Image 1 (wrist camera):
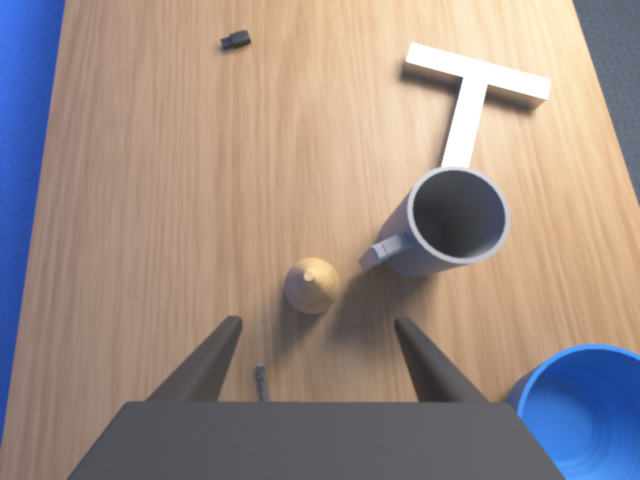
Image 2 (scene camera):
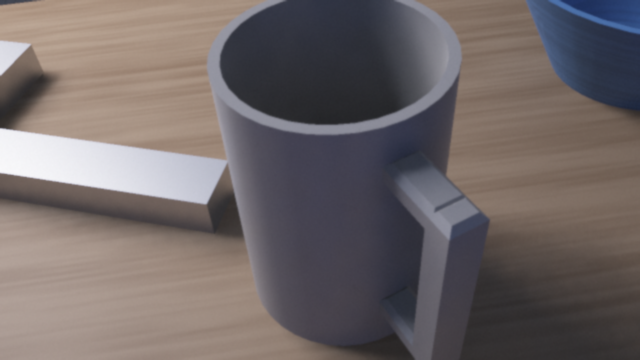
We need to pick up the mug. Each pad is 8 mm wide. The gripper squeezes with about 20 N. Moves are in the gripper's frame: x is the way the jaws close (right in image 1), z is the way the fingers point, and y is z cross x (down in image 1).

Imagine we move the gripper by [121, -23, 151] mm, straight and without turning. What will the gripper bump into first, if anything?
The mug

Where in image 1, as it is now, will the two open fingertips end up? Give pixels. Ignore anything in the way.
[416, 206] and [488, 207]
